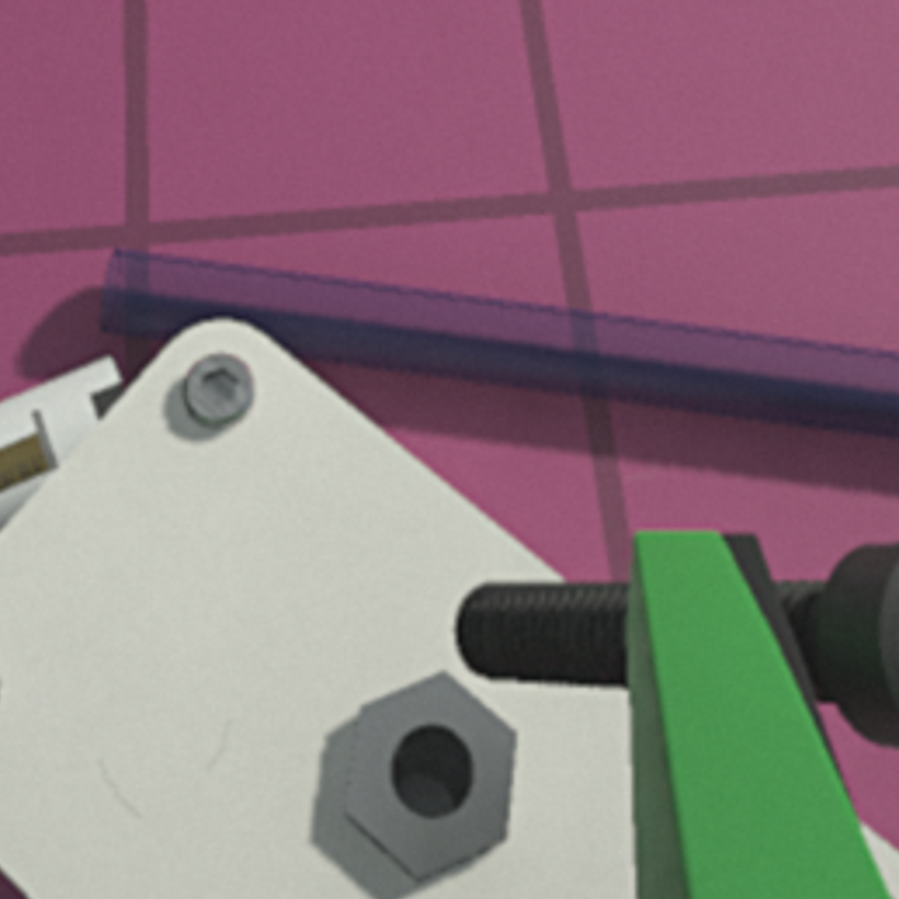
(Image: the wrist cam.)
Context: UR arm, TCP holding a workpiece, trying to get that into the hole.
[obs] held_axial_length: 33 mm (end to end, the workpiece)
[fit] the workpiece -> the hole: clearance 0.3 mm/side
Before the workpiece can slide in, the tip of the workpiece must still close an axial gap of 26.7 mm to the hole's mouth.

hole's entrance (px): (432, 770)
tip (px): (488, 630)
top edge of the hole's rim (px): (432, 723)
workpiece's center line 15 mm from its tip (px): (666, 636)
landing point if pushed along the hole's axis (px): (457, 723)
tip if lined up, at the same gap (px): (458, 687)

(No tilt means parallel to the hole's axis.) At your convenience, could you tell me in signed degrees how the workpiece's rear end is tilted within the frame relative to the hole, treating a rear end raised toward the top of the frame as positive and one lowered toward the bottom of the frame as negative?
-11°

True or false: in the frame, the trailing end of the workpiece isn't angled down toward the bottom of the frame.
False

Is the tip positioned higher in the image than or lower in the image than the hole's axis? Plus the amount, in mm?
higher, 3 mm

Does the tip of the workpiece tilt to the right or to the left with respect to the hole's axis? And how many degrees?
left, 30 deg

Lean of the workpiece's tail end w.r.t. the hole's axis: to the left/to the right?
right
